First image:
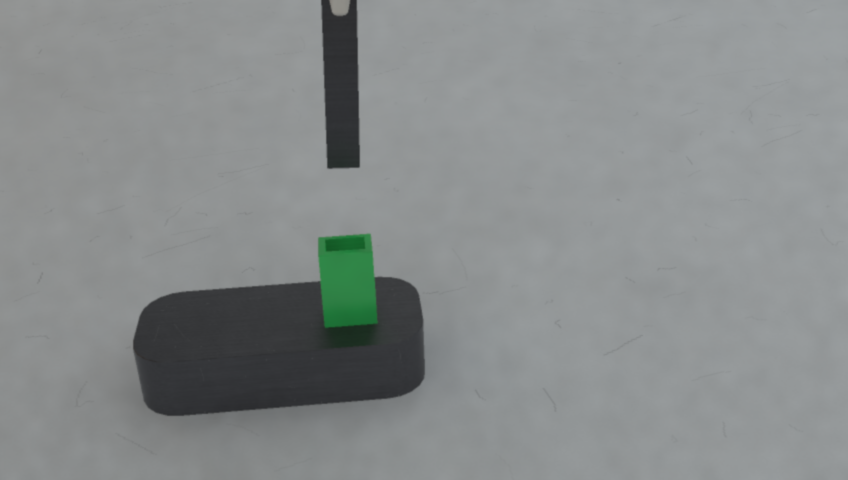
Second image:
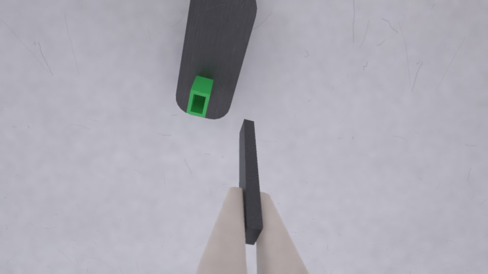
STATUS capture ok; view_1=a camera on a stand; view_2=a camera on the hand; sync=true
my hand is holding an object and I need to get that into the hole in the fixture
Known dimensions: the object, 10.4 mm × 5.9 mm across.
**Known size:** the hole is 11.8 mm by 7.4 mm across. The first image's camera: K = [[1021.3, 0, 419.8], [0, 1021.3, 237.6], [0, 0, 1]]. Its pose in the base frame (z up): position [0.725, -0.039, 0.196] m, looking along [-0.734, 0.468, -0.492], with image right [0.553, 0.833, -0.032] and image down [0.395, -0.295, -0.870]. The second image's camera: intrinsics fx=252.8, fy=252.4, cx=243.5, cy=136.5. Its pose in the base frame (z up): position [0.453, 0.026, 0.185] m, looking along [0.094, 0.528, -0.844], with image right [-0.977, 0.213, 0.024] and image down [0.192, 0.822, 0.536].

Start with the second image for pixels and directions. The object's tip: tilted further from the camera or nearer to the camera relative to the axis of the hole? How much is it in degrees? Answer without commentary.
nearer, 2 degrees

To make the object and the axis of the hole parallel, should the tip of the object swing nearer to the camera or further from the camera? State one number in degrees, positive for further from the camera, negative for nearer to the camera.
2

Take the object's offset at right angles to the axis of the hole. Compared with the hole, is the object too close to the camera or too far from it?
Too far

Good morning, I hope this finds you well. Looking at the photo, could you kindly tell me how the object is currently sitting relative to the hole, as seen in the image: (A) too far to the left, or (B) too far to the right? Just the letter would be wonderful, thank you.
B

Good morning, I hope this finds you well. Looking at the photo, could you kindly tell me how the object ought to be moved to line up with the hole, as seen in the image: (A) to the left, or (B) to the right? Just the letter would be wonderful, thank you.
A
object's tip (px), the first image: [343, 165]
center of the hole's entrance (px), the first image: [344, 244]
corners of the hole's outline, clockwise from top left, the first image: [324, 239], [364, 236], [365, 248], [325, 251]
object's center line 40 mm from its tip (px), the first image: [340, 43]
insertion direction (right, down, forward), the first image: [0.03, 0.87, 0.49]
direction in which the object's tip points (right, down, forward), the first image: [-0.01, 0.87, 0.49]
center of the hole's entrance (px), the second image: [198, 104]
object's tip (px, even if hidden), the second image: [246, 127]
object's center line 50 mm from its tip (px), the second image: [248, 190]
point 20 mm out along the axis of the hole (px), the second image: [193, 120]
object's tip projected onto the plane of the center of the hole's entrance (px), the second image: [245, 117]
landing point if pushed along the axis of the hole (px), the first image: [345, 197]
